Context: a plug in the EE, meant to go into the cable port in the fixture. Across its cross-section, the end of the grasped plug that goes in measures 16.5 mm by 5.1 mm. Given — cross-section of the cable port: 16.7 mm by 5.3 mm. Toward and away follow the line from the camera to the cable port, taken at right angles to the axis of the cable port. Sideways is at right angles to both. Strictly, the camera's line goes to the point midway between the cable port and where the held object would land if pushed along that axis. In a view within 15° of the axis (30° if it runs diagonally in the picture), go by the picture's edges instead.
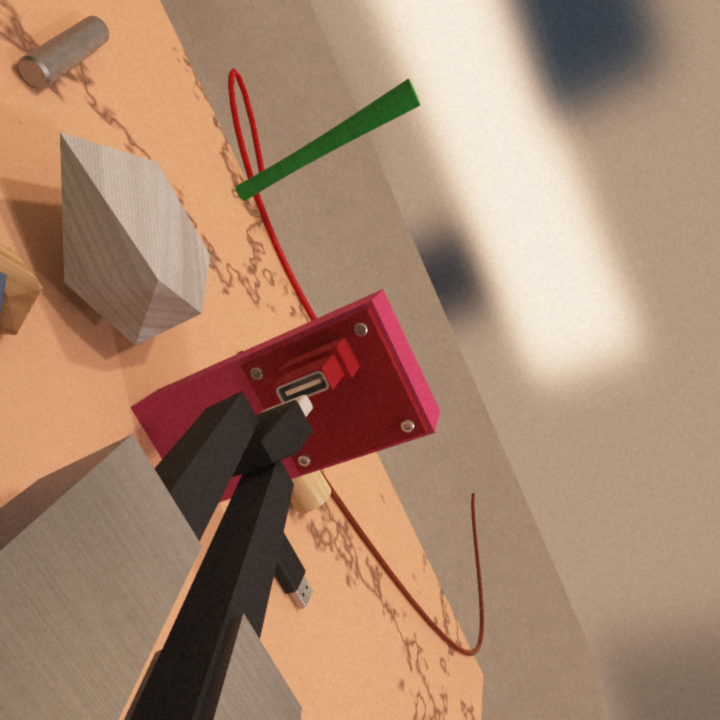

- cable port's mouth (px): [302, 388]
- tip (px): [287, 409]
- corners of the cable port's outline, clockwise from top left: [276, 389], [320, 372], [328, 386], [284, 403]
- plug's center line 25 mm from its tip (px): [250, 451]
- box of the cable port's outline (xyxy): [276, 372, 328, 403]
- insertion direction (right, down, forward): [0.24, -0.33, 0.91]
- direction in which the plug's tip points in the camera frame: [0.24, -0.33, 0.91]
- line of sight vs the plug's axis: 33.3°
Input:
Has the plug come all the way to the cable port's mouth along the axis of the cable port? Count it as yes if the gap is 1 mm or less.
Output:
no
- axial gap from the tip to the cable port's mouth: 13.7 mm
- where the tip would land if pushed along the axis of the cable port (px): [302, 391]
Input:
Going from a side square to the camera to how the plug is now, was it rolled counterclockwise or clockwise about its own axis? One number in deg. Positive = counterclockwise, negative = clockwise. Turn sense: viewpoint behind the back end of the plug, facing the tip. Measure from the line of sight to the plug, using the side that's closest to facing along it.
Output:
-24.4
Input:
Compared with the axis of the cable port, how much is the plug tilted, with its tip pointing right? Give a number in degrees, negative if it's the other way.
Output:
0.0
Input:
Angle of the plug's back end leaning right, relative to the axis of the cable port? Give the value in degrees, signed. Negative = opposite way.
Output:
0.0
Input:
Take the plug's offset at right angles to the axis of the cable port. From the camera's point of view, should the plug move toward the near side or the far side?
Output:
Toward the near side.
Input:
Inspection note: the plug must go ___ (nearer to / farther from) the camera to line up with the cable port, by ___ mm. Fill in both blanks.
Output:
Nearer to, 0.9 mm
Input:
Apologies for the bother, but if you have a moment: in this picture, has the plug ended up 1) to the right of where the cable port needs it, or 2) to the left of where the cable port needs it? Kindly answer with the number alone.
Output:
1
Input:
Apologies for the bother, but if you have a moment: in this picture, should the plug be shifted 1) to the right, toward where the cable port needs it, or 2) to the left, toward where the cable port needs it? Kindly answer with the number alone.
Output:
2
